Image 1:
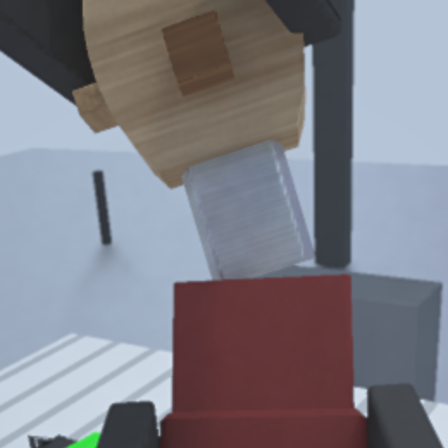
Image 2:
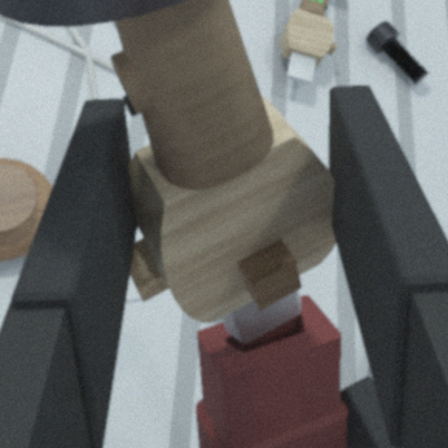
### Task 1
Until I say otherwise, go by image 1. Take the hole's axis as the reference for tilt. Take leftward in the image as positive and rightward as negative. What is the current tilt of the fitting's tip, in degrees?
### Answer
-16°
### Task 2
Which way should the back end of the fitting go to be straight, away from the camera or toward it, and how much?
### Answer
Away from the camera, 11 degrees.
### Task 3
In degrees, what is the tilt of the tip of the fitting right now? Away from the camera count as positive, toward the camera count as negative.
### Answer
+11°
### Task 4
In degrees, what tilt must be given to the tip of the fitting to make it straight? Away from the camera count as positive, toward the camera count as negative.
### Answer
-11°
